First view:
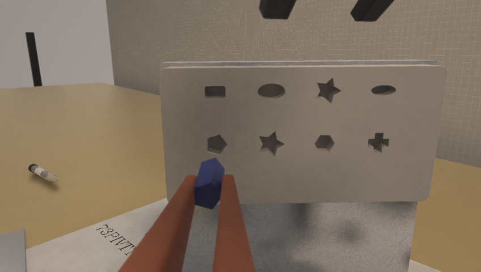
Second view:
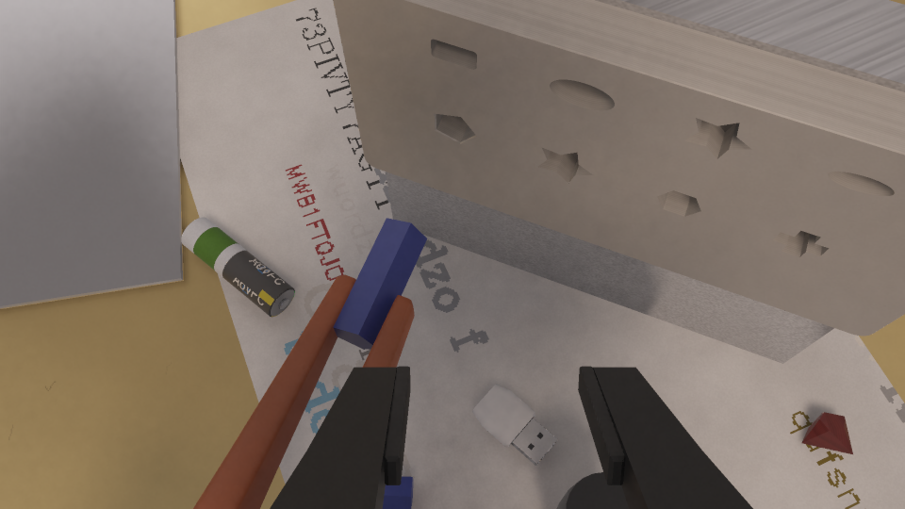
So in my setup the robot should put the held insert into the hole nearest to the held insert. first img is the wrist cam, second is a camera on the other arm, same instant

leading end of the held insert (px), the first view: (211, 168)
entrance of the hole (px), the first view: (216, 144)
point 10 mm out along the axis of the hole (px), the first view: (215, 149)
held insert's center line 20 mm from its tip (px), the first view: (209, 184)
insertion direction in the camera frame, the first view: [-0.02, -0.25, 0.97]
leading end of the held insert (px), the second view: (405, 230)
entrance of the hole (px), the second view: (453, 128)
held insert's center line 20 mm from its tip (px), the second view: (373, 297)
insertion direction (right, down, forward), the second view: [0.37, -0.85, 0.38]
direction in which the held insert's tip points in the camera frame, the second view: [0.37, -0.85, 0.38]
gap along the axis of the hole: 32 mm
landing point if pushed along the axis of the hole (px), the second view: (450, 133)
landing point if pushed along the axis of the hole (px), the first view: (215, 149)

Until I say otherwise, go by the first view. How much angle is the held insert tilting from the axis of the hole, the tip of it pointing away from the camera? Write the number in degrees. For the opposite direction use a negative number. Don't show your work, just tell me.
0

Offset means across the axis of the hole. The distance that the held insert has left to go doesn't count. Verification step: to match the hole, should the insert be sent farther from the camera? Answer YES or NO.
NO

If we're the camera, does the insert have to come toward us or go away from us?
toward us

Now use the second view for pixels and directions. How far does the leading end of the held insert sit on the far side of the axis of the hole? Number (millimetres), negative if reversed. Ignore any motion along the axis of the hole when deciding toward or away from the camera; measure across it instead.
3

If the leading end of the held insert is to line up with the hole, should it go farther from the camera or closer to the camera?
closer
